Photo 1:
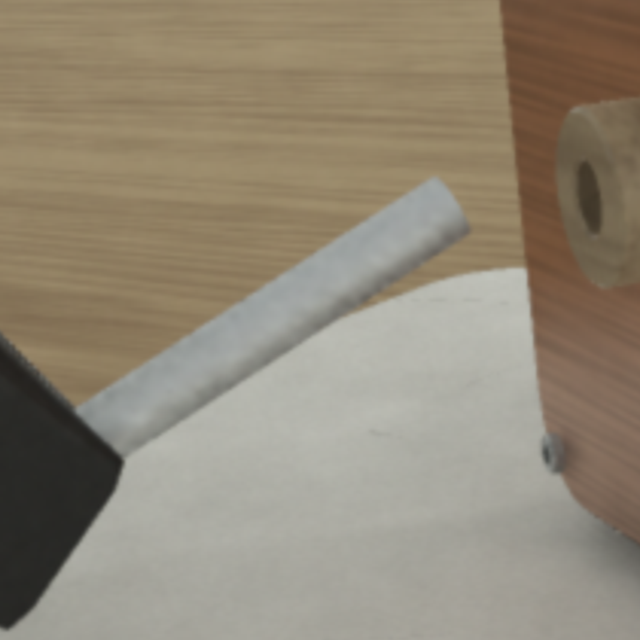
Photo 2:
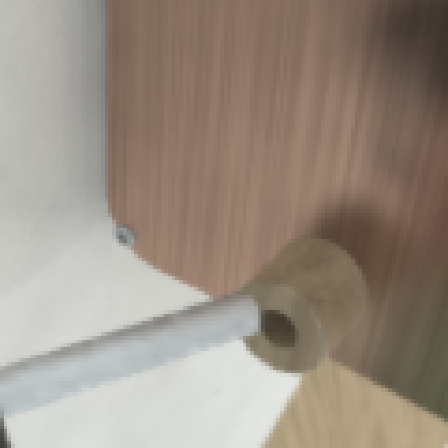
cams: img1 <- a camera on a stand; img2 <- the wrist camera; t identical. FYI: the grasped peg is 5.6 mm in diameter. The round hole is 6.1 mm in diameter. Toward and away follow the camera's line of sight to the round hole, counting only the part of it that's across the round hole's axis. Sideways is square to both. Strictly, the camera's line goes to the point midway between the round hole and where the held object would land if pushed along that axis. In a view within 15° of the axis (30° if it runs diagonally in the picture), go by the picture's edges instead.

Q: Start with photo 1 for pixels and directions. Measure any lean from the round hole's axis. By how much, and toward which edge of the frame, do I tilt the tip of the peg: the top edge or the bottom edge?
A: 23° toward the bottom edge
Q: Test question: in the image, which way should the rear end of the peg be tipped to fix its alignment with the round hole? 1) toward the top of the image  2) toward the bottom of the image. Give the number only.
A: 1
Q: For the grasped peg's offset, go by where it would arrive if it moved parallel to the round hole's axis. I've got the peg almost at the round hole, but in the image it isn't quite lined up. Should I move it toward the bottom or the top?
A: bottom
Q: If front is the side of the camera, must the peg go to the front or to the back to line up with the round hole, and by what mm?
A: To the front, 9 mm.
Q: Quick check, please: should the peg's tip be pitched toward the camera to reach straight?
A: No
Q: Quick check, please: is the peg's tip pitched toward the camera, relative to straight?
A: Yes
